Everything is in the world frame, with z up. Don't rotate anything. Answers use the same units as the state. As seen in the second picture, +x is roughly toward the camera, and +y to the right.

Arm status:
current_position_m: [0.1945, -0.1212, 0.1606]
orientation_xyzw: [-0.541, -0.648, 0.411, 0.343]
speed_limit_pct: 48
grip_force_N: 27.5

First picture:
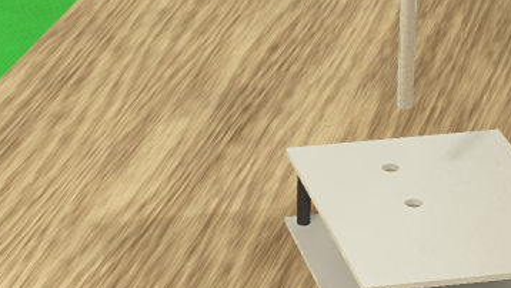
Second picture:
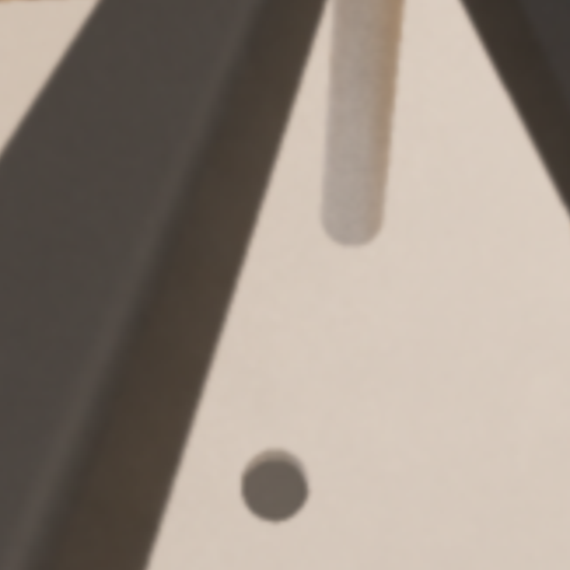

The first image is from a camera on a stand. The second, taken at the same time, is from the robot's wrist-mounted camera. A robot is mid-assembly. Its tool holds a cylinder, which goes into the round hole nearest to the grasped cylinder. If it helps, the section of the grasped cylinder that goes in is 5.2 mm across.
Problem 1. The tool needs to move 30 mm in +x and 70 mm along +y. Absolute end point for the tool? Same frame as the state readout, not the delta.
[0.2245, -0.0512, 0.1606]
